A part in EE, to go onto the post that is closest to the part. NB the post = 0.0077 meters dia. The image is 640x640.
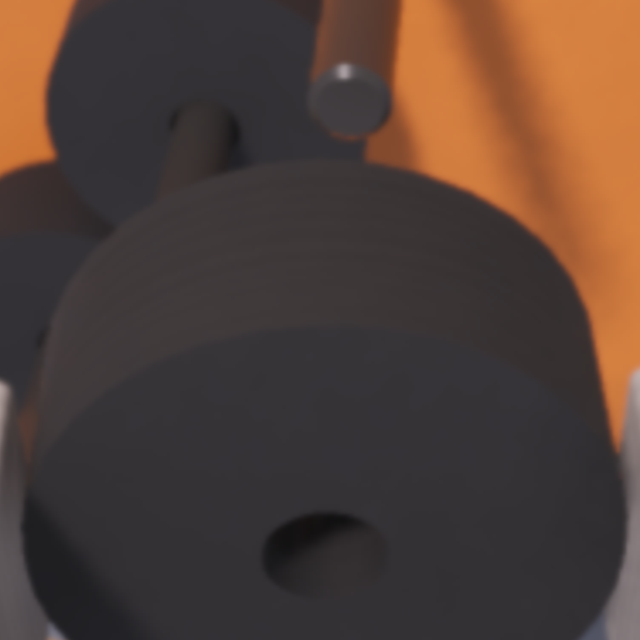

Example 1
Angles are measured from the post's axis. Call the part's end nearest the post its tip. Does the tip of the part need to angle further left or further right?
Further right
